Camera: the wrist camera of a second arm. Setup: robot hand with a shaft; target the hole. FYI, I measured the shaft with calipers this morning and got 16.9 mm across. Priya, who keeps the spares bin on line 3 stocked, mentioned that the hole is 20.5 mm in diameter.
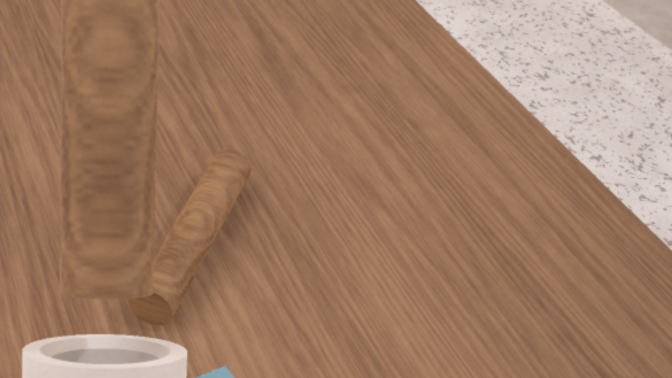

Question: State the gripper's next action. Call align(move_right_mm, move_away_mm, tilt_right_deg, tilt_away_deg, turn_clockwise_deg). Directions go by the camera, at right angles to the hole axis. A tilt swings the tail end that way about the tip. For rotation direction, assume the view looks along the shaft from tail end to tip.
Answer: align(0.0, 0.0, 0, 0, 0)

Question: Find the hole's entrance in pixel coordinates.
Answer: (105, 349)

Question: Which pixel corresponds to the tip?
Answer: (106, 292)

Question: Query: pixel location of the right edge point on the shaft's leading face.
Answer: (152, 293)

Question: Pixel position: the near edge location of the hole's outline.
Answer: (105, 361)

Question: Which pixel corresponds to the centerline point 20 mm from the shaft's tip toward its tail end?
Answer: (108, 182)

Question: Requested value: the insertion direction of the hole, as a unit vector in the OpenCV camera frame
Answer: [-0.03, 0.99, 0.16]

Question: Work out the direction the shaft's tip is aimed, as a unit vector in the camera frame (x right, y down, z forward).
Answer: [-0.03, 0.99, 0.16]

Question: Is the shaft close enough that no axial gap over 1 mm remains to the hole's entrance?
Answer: No

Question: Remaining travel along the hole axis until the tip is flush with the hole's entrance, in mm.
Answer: 11 mm

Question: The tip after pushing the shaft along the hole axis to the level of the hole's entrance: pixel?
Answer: (105, 349)
